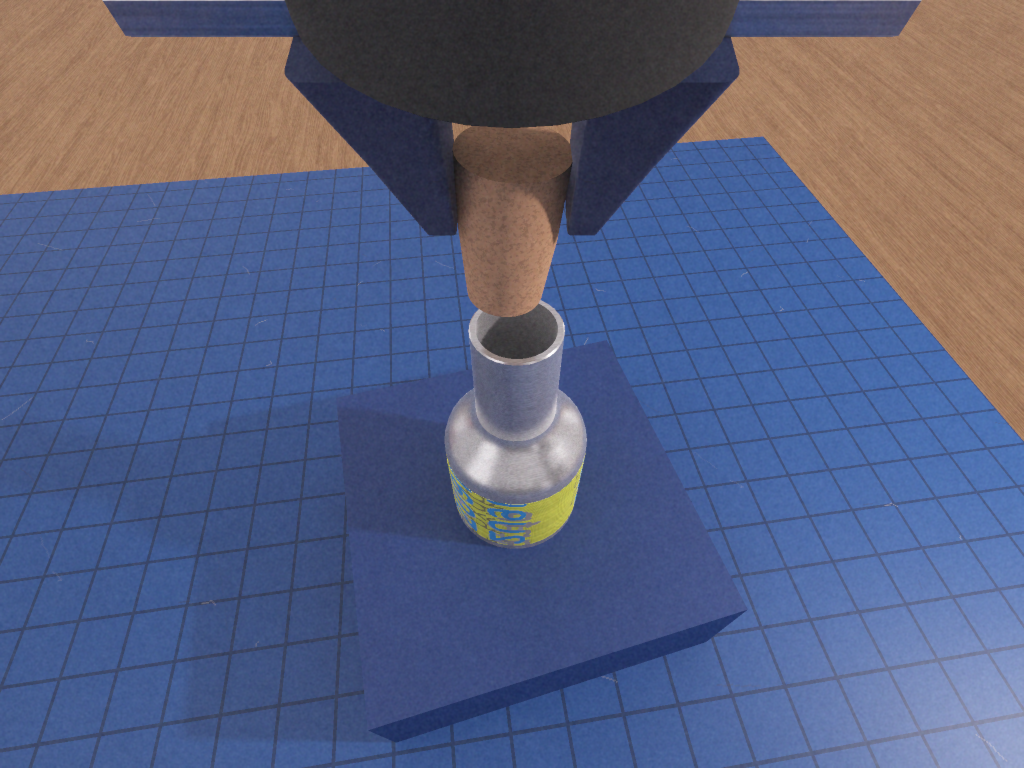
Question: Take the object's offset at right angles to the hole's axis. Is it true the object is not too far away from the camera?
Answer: Yes

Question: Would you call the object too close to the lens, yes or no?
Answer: Yes

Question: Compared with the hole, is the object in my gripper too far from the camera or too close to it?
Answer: It's too close to the camera.

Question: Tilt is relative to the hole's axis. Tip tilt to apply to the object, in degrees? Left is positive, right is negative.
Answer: -3°

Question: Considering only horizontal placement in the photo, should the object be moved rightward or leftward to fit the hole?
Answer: It should be moved rightward.

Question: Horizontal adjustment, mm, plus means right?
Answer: 3 mm
